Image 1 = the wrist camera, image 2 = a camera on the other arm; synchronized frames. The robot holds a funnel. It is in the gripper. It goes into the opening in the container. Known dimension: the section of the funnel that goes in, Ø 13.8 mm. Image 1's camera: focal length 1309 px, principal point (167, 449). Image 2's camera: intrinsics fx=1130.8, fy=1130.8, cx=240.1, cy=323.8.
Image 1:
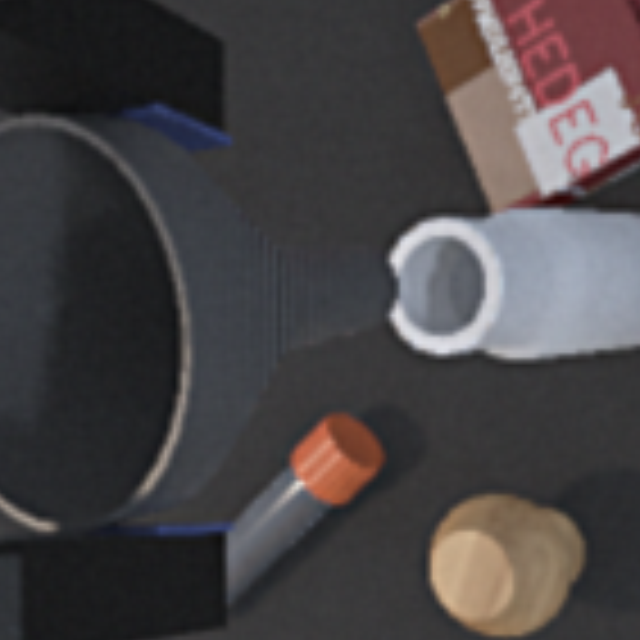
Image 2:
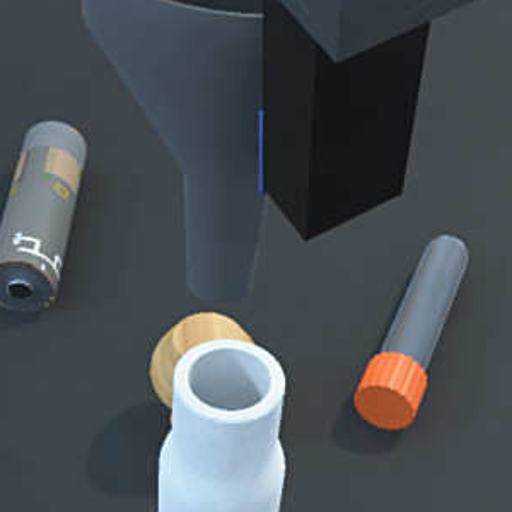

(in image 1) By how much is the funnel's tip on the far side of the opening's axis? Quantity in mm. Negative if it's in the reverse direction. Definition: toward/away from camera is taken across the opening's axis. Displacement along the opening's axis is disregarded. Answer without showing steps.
-4

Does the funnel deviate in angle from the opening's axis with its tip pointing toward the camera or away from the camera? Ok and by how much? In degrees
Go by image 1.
toward, 2 deg
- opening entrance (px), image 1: (440, 286)
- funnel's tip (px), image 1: (365, 287)
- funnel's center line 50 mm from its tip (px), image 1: (100, 321)
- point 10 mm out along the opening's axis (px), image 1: (406, 287)
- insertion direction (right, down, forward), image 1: [0.67, -0.11, 0.74]
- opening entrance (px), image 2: (229, 378)
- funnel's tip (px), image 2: (219, 282)
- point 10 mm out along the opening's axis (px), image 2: (232, 341)
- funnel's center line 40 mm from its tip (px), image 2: (236, 68)
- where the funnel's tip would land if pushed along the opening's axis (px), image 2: (212, 384)
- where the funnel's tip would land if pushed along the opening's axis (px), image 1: (461, 285)

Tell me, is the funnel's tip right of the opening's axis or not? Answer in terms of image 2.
no

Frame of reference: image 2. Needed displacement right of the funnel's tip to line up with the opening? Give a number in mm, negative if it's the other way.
3
